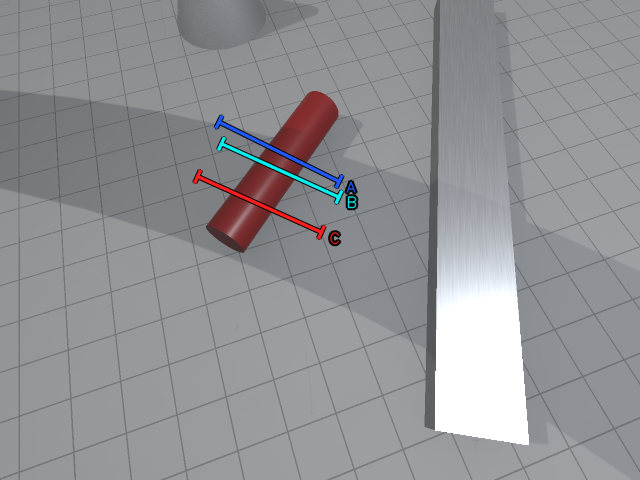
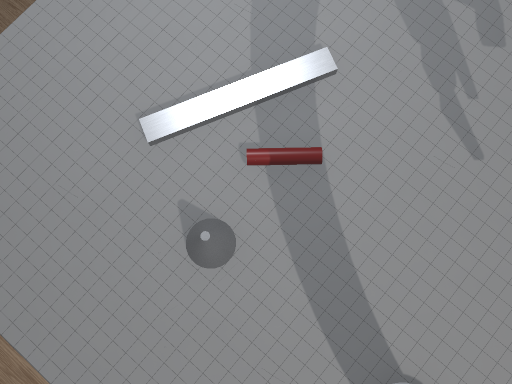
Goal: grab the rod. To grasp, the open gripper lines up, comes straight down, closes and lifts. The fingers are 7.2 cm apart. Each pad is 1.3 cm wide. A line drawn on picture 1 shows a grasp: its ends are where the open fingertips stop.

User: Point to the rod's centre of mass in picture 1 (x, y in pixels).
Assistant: [277, 167]
